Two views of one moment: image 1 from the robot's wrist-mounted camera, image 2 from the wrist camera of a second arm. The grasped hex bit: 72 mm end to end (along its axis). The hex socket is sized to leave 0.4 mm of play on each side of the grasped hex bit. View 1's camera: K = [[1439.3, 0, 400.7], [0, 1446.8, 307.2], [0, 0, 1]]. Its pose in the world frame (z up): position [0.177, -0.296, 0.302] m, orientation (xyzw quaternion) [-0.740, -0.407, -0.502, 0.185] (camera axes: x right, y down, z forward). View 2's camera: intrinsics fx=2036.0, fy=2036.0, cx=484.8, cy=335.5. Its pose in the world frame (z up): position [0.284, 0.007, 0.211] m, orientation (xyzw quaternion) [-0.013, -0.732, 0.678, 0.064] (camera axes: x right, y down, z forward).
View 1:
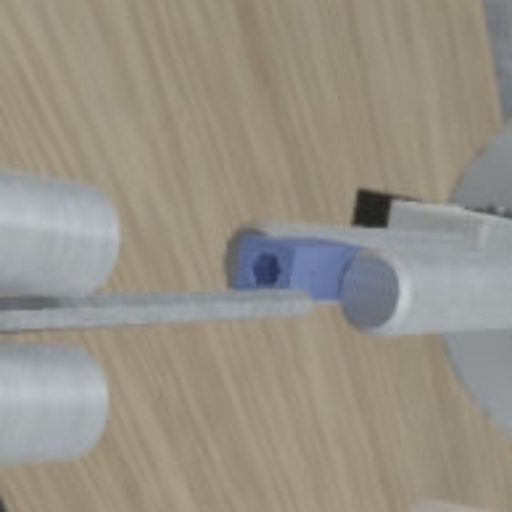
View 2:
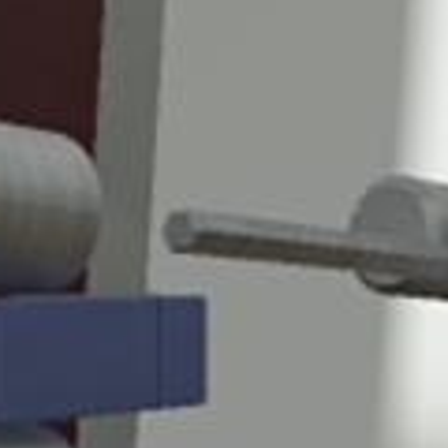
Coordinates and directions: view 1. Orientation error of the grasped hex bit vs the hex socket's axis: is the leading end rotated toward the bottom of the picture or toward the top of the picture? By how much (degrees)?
0°
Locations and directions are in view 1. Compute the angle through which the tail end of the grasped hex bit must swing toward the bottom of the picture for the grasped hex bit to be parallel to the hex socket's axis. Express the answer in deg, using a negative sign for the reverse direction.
0
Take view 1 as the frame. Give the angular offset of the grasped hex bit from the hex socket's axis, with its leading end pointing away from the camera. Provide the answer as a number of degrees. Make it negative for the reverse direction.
-3
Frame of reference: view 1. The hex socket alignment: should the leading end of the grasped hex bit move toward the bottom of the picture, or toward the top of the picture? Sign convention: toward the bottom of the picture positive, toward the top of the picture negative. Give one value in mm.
-5
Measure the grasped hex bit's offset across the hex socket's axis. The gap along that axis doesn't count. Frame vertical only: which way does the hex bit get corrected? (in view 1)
Toward the top
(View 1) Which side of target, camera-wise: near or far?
Near.
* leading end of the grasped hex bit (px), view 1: (302, 303)
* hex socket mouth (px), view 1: (264, 269)
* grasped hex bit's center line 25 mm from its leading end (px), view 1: (190, 307)
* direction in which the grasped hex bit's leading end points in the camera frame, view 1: [0.48, -0.03, 0.87]
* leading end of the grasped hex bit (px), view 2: (178, 230)
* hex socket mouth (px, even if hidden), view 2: (166, 348)
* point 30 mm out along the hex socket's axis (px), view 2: (365, 337)
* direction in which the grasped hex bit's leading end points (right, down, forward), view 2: [-0.48, -0.03, -0.88]
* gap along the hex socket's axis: 5 mm
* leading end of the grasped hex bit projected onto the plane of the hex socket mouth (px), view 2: (141, 229)
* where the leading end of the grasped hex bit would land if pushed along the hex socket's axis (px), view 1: (319, 302)
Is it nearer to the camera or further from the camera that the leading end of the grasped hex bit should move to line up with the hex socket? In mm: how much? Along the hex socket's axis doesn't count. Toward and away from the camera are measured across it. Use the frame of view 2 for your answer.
2 mm nearer
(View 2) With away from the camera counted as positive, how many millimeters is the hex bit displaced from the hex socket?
2 mm
